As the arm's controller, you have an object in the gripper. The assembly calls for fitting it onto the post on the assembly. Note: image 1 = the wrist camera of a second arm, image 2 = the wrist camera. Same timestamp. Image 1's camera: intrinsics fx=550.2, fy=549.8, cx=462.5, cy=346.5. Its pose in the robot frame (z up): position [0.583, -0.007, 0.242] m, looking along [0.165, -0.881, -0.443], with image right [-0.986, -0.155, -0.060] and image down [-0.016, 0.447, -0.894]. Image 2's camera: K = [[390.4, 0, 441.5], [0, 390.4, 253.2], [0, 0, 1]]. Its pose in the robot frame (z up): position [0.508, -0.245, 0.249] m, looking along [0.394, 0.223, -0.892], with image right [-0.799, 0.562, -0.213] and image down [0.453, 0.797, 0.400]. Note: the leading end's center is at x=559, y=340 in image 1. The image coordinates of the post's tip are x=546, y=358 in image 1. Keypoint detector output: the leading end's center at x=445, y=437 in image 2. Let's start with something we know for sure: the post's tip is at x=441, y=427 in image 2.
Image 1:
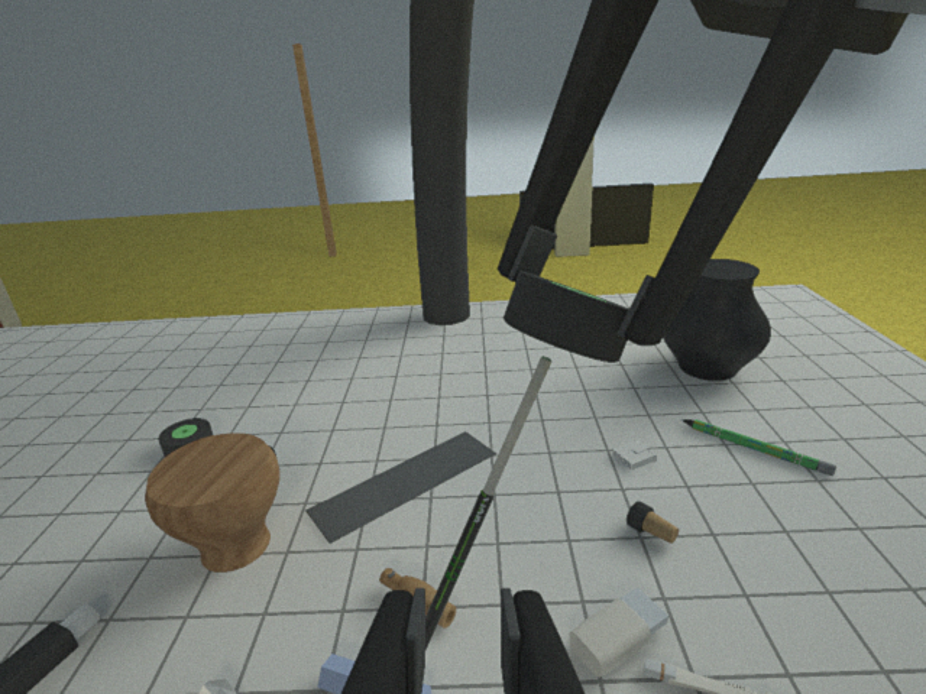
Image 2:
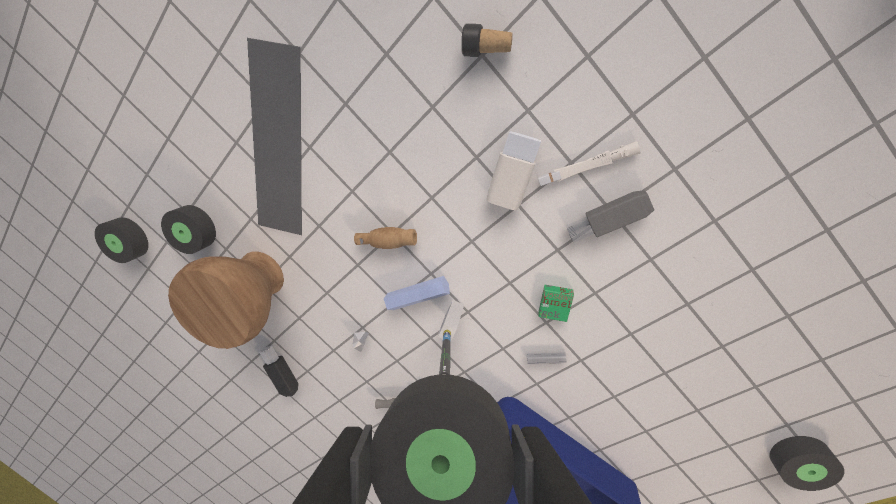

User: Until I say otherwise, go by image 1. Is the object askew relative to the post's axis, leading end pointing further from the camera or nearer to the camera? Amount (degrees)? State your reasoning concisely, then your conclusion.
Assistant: If it were straight, the object would be seen about 80° from end-on
It's seen about 83° from end-on
Its back end leans 83 - 80 = 3° further from the camera, so its leading end points nearer to the camera
Final answer: 3° nearer
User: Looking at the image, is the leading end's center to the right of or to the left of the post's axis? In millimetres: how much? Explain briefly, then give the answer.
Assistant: Leading end at x=559, y=340, post at x=546, y=358
Gap along the axis ≈ 7.2 mm
Pushed straight on, it lands at x=550, y=360
Its miss has a component of 4.4 px to the right
Scale that way ≈ 3.07 px/mm
Offset = 4.4 / 3.07 = 1.4 mm
Final answer: 1.4 mm right
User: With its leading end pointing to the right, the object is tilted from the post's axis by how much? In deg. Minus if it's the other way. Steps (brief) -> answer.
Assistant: Leading end at x=559, y=340
10 mm back along its center line: x=570, y=311
If it were straight, that would be at x=572, y=312
The difference has a component of 1.5 px to the left
At about 3.15 px/mm, that's 1.5 / 3.15 = 0.5 mm
Its back end leans asin(0.5 / 10) = 3° that way, so its leading end points to the right
Final answer: 3
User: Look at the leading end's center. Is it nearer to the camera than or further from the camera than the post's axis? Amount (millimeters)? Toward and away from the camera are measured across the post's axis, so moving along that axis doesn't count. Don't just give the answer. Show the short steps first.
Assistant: Image 1: leading end at x=559, y=340, post at x=546, y=358
Image 2: leading end at x=445, y=437, post at x=441, y=427
Let g be the gap along the axis, d the offset away from image 1's camera, and s the offset to the right in image 1
s ≈ 1.4 mm
In image 1 it looks 7.0 mm out along the axis: 0.98 g + 0.2 d = 7.0
In image 2 it looks 2.8 mm out along the axis: 0.4 g - 0.81 d - 0.44 s = 2.8
Solving: g = 7.3 mm, d = -0.6 mm
Final answer: 0.6 mm nearer
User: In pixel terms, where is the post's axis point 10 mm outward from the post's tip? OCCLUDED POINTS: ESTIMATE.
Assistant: x=559, y=330
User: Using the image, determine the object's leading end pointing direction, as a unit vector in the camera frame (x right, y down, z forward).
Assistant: [-0.32, 0.93, 0.19]
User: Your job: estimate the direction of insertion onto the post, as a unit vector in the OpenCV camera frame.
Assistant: [-0.36, 0.90, 0.24]
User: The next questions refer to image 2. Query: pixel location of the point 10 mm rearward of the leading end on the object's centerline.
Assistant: x=442, y=452
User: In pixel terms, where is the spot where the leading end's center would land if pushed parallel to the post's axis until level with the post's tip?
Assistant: x=445, y=427
